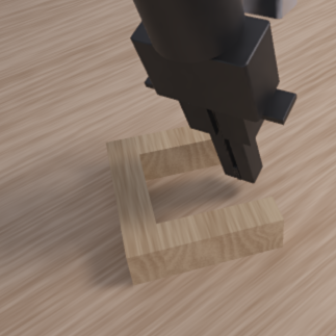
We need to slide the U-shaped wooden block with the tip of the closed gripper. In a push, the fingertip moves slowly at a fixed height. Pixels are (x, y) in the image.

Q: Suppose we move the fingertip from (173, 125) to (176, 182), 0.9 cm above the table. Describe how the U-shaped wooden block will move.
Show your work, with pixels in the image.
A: In the image, it goes mostly down.
The center of mass is at (174, 194). Projected to the push's height, it's at (175, 200).
The push's line passes through the center of mass.
Pushing down, through the center of mass, slides it with almost no turn.
Answer: It slides along with almost no turn.
